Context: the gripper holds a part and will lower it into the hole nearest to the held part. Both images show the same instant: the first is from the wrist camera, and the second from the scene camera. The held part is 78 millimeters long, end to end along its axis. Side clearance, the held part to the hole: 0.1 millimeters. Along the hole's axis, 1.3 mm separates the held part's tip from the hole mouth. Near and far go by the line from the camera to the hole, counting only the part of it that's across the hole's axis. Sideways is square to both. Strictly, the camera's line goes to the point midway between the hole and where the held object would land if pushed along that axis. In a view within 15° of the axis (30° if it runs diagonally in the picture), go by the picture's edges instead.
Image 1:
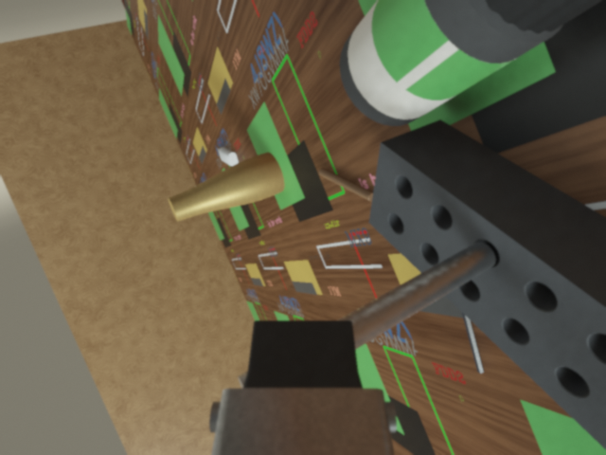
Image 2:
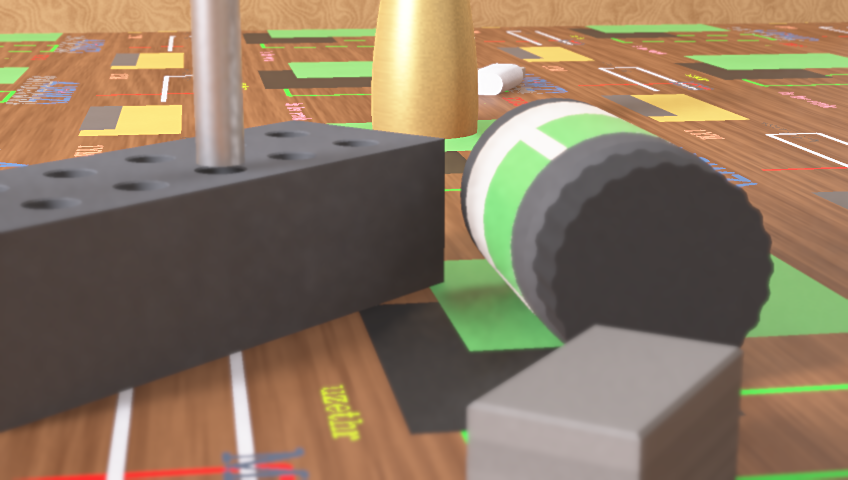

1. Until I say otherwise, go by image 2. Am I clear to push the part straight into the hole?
Yes. It's lined up and straight, so slide it straight in.
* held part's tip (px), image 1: (483, 254)
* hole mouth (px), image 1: (485, 253)
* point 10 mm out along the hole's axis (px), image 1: (462, 267)
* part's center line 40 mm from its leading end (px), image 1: (377, 316)
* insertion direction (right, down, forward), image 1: [0.86, -0.38, 0.35]
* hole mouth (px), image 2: (220, 169)
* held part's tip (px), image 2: (220, 162)
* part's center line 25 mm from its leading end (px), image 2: (215, 17)
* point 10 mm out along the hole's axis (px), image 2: (218, 112)
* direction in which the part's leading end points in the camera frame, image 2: [0.00, 0.97, 0.24]
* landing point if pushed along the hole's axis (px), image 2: (221, 169)
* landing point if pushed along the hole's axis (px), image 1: (486, 253)
